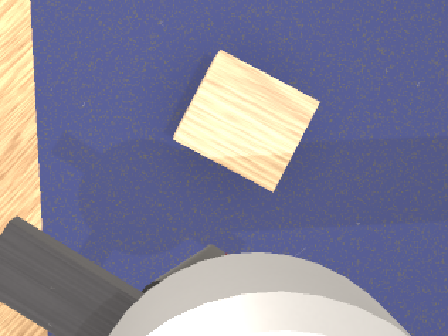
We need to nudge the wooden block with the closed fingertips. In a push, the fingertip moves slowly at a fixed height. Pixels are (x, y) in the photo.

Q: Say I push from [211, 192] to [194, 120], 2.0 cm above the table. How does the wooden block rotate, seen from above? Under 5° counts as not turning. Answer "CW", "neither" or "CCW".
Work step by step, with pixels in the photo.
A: In the photo, it goes mostly up.
The center of mass is at [241, 119].
The push's line passes left of the center of mass.
Pushing up, left of the center of mass, turns it clockwise.
Answer: CW
